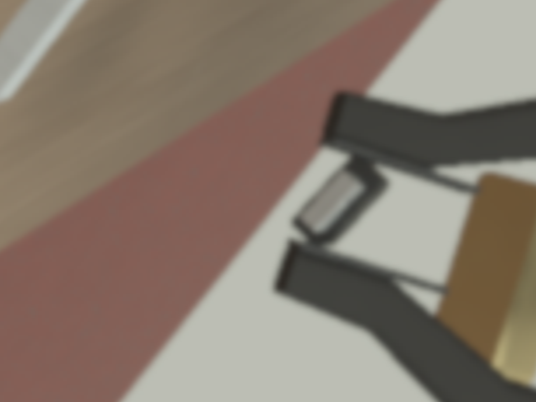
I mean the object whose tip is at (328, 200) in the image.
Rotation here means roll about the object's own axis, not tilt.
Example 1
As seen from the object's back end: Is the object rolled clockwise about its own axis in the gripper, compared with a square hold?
no
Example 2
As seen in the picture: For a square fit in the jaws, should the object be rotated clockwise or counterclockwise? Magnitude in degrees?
counterclockwise, 25.9 degrees
